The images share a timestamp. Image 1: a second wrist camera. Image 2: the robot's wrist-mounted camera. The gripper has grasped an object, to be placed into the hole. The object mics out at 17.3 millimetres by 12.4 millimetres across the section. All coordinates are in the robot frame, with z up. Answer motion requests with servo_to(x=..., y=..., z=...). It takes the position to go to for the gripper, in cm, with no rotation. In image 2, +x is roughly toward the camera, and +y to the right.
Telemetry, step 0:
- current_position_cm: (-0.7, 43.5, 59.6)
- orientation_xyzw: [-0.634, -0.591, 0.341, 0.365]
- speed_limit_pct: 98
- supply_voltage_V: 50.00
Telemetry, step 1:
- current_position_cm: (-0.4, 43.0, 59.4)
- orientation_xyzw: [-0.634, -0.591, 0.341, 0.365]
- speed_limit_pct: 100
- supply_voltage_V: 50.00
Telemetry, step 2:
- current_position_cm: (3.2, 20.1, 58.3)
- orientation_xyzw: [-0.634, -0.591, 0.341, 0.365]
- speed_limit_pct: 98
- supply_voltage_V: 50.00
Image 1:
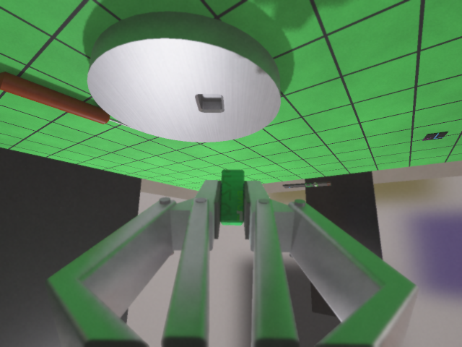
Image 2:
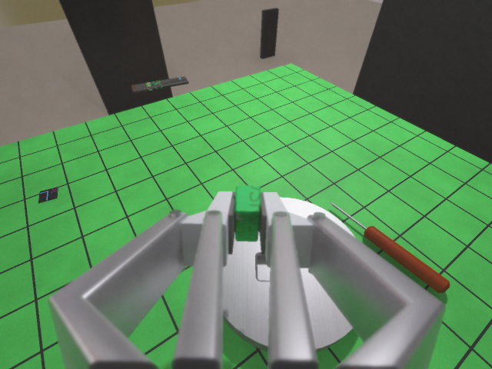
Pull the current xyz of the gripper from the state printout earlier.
(3.2, 20.1, 58.3)
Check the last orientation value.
[-0.634, -0.591, 0.341, 0.365]
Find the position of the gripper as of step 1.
(-0.4, 43.0, 59.4)
